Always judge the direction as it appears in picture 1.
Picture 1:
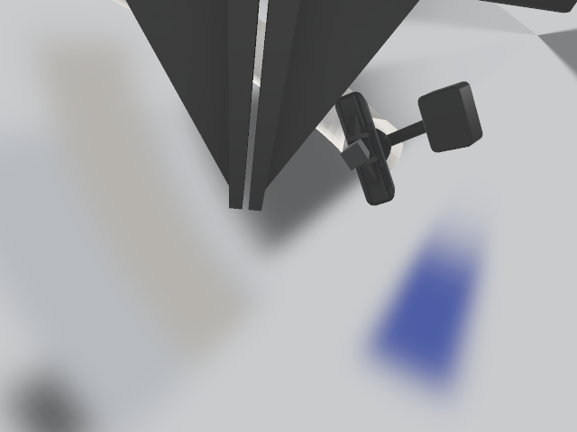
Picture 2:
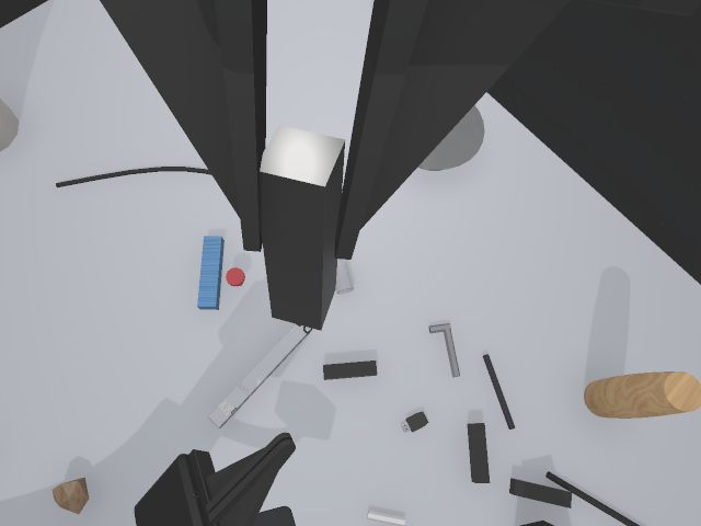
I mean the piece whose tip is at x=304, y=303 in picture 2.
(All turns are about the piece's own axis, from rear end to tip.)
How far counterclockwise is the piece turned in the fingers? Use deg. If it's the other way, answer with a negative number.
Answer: +15
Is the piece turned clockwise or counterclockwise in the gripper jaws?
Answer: counterclockwise
